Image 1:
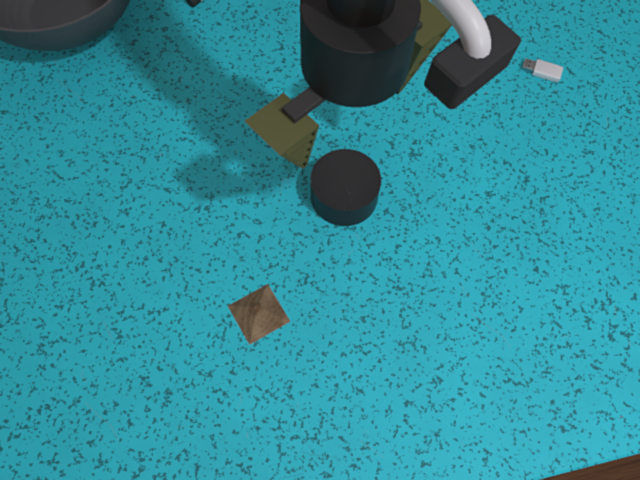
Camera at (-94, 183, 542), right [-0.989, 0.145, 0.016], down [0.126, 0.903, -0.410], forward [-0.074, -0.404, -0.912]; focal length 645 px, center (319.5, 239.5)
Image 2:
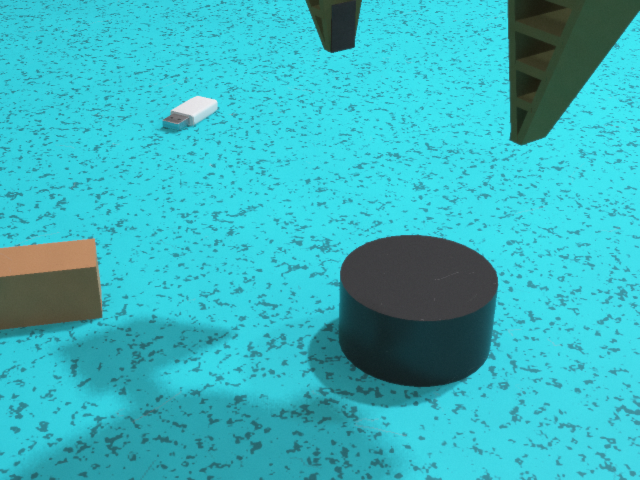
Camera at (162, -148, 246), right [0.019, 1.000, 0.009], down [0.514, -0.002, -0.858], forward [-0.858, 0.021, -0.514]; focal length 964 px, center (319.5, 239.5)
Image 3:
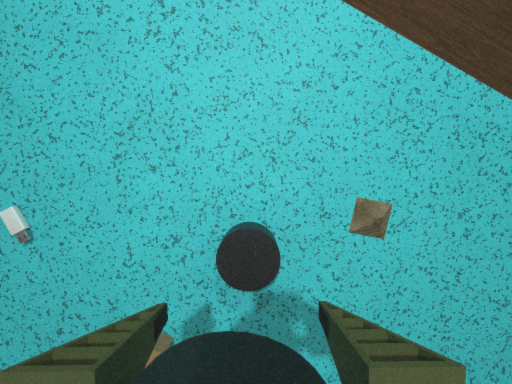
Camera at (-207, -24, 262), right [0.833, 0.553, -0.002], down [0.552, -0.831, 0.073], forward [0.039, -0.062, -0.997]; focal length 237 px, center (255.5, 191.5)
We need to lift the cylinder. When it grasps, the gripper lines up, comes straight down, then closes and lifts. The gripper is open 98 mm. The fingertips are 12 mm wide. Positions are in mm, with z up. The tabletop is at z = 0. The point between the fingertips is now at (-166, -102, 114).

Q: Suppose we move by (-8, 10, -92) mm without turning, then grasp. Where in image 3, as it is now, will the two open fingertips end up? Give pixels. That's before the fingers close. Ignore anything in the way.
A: (199, 248) and (294, 246)

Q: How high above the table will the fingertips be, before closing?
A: 22 mm

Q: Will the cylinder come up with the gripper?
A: Yes

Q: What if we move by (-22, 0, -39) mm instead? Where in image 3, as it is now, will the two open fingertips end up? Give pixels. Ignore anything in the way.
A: (162, 270) and (284, 268)

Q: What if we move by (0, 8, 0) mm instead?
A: (174, 301) and (325, 299)
